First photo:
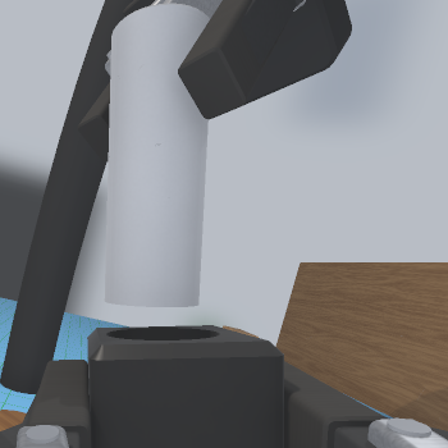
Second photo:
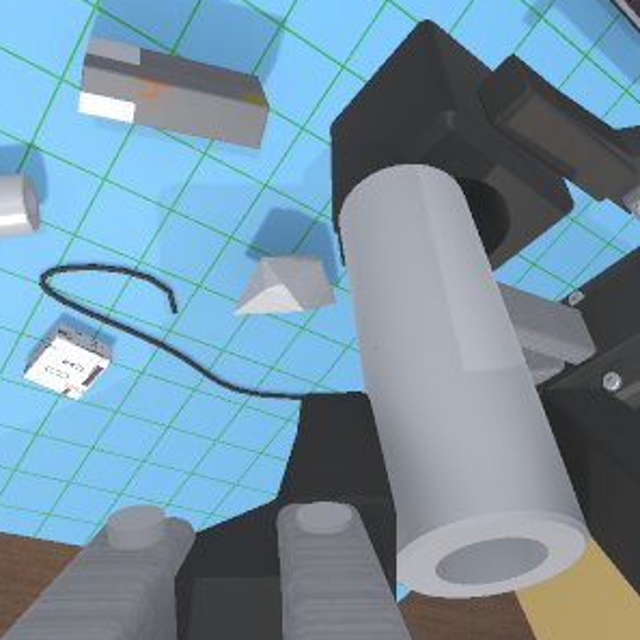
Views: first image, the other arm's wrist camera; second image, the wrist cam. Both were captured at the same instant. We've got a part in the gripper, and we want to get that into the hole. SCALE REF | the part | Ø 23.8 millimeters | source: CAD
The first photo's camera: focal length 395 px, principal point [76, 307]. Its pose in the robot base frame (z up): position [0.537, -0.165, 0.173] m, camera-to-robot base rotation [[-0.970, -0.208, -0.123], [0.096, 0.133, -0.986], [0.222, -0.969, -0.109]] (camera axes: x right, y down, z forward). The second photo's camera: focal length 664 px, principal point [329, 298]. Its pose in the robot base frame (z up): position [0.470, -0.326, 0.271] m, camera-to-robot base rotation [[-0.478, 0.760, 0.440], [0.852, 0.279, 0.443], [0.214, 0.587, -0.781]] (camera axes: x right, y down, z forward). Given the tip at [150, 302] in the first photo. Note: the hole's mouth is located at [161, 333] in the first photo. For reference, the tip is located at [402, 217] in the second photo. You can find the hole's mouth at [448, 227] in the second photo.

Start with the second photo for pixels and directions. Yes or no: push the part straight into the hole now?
No. Swing the part's back end 4 degrees left, pivoting on its tip. Move the part 8.4 mm right and 10.4 mm away from the camera. Then push it straight in.
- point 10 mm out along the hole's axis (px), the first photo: [160, 288]
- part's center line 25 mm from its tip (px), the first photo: [154, 203]
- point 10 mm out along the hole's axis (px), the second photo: [455, 261]
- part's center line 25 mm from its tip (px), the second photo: [428, 316]
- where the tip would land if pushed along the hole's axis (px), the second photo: [399, 195]
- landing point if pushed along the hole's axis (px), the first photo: [151, 327]
